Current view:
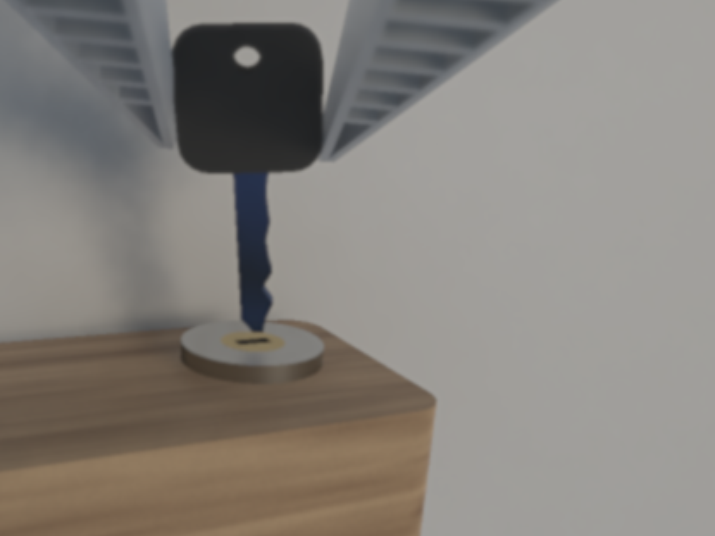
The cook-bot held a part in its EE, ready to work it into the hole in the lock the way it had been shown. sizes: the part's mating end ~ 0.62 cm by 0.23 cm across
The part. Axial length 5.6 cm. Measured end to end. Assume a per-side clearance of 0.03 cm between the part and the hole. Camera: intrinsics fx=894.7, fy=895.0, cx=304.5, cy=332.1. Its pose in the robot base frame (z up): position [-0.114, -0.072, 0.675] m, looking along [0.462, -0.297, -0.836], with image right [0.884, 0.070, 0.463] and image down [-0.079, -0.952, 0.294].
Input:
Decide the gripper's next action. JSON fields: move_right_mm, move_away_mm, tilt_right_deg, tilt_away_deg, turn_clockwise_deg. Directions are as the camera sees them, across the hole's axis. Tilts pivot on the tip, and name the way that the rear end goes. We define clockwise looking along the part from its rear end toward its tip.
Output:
{"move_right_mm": -0.8, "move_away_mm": 1.7, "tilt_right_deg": 5, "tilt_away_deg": 18, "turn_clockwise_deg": -25}
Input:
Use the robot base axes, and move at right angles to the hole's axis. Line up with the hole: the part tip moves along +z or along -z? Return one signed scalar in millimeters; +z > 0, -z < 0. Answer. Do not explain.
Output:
-1.9
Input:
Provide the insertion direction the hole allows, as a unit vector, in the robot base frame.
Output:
[0.00, -1.00, 0.00]
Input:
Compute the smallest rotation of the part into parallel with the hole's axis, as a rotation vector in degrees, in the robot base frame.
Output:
[-14, 0, -12]
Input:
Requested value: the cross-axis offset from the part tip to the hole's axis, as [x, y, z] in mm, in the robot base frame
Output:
[0.0, 0.0, -1.9]
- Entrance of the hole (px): (252, 341)
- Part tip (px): (258, 328)
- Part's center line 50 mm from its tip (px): (247, 63)
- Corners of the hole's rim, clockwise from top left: (233, 340), (265, 337), (272, 342), (239, 345)
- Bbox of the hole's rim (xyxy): [233, 337, 272, 345]
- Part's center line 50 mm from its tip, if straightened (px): (274, 47)
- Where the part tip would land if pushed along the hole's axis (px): (257, 344)
